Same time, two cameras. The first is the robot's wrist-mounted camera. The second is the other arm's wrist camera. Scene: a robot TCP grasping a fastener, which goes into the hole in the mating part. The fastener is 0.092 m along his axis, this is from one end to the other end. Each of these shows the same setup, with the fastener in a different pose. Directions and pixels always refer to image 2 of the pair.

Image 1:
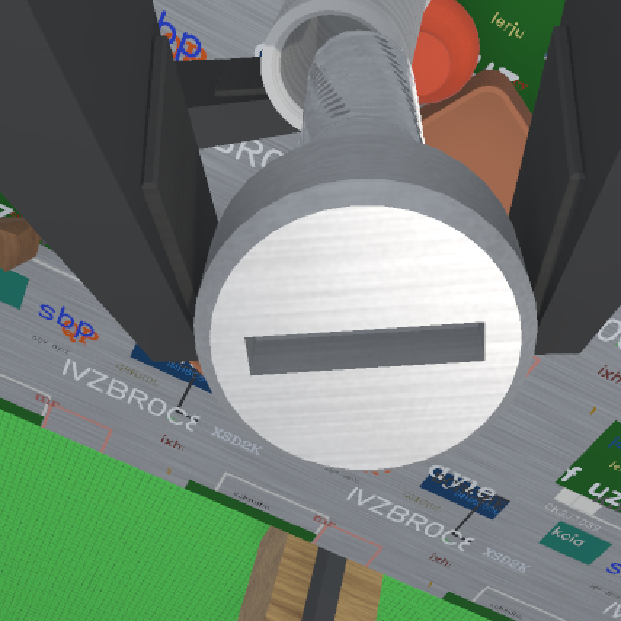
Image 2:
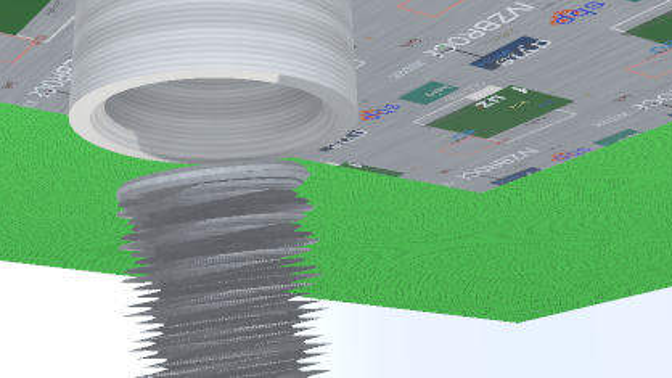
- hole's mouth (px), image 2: [213, 122]

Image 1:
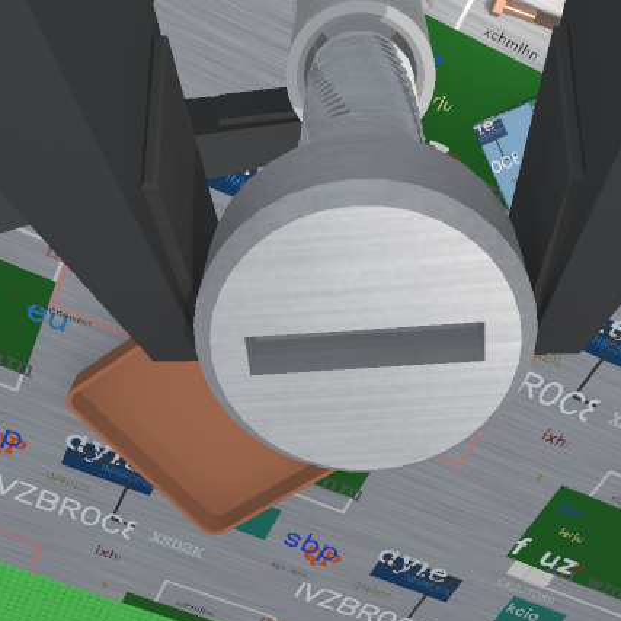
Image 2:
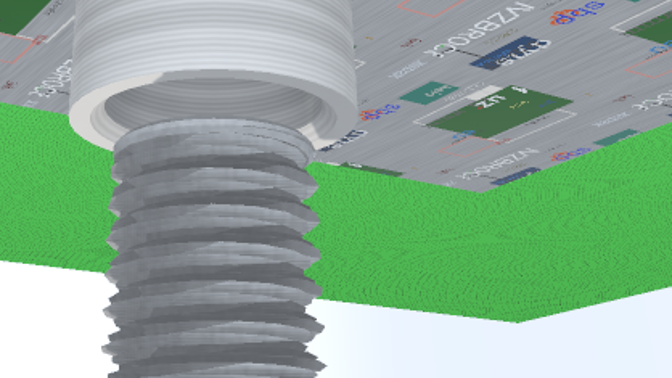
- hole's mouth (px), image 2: [213, 122]

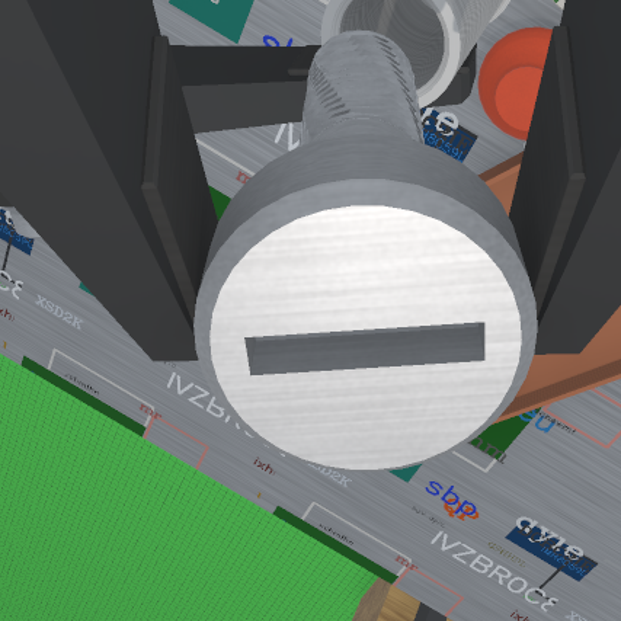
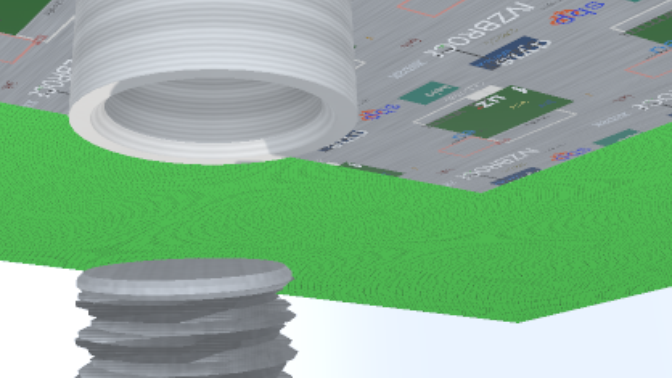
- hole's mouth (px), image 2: [213, 122]
